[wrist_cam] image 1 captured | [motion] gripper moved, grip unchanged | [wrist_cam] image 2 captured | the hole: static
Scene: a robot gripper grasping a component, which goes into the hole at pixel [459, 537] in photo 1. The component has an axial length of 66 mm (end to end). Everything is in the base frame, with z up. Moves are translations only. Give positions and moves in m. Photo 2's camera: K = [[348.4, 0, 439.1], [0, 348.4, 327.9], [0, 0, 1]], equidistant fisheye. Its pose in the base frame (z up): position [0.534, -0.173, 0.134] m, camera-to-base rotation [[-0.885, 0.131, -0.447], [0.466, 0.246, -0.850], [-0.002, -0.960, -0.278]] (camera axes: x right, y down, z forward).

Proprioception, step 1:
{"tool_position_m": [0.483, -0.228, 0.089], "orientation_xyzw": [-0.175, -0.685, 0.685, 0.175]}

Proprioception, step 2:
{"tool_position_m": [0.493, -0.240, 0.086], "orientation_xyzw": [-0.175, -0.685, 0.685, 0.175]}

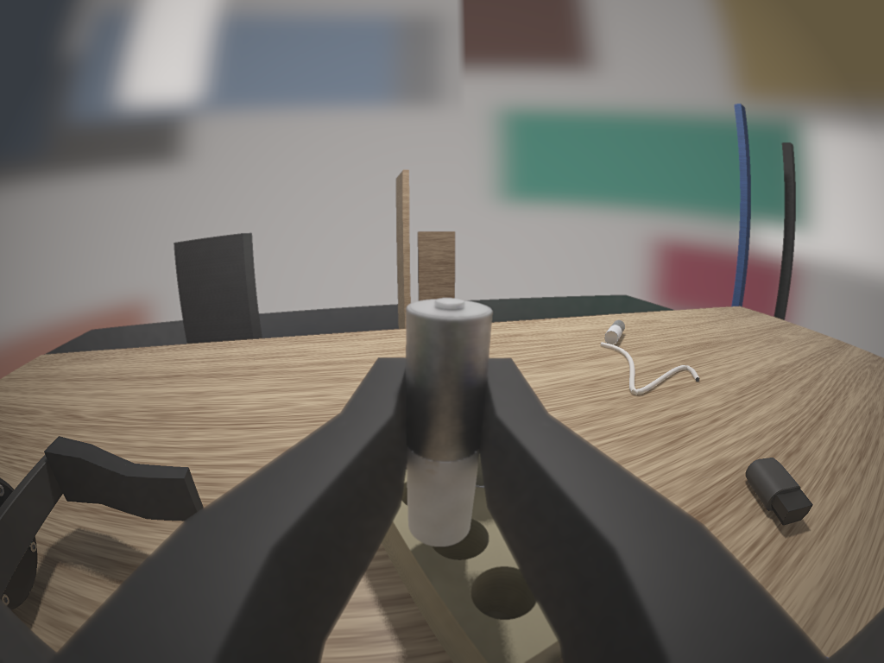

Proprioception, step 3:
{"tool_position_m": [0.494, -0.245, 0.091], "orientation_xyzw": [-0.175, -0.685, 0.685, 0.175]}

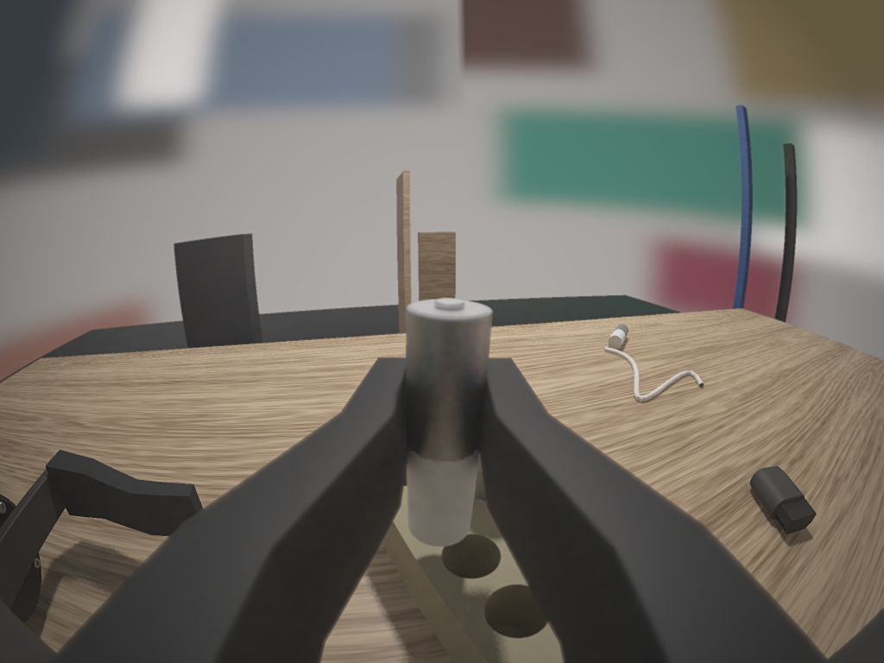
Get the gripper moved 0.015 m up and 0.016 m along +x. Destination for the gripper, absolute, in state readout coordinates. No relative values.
[0.510, -0.245, 0.106]
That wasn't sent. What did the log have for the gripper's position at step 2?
[0.493, -0.240, 0.086]
